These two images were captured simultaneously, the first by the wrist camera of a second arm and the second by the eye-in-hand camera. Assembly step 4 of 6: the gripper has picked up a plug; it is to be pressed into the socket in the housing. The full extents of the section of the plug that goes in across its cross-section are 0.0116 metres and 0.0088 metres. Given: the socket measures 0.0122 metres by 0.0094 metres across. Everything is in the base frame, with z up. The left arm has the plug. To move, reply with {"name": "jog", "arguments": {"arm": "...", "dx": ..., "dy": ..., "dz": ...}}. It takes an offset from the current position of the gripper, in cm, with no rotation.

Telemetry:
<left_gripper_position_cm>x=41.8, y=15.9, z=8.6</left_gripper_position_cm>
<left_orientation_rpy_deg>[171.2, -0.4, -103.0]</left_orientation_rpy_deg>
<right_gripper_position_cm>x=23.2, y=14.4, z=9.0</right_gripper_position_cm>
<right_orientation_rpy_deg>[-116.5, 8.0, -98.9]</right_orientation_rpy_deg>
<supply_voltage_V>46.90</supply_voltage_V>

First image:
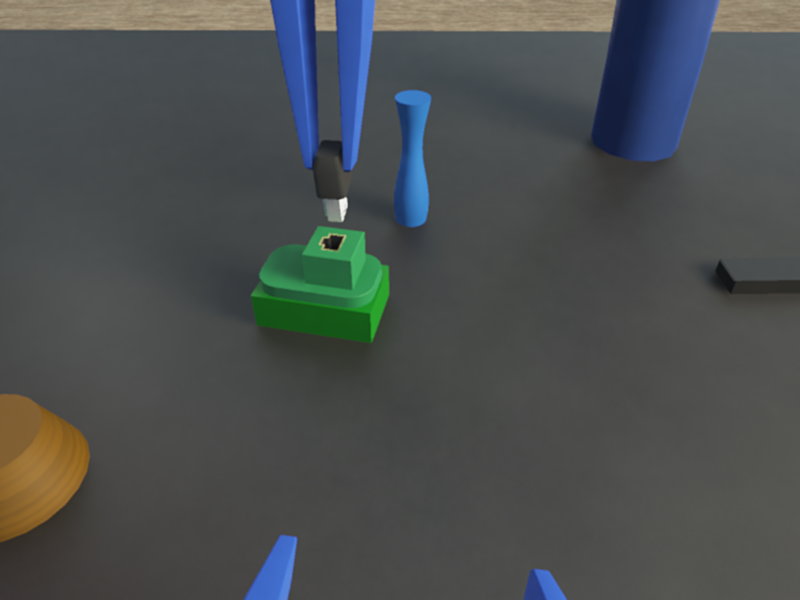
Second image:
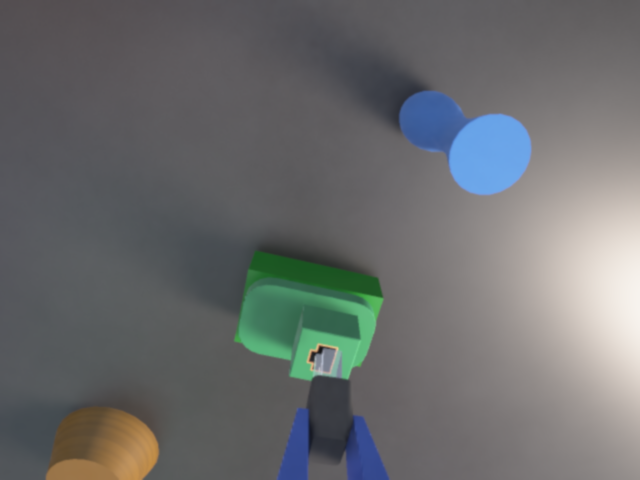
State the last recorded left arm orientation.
[171.2, -0.4, -103.0]
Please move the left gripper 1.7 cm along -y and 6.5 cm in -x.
{"name": "jog", "arguments": {"arm": "left", "dx": -6.5, "dy": -1.7, "dz": 0.0}}
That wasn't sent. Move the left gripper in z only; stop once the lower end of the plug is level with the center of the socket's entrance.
{"name": "jog", "arguments": {"arm": "left", "dx": 0.0, "dy": 0.0, "dz": -1.1}}
